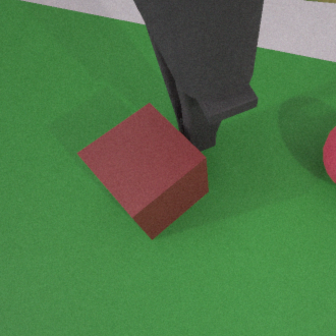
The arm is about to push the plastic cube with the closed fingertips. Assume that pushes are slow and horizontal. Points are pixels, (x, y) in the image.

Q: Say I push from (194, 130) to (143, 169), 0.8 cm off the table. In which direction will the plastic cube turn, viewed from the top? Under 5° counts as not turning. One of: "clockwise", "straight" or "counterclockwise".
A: counterclockwise
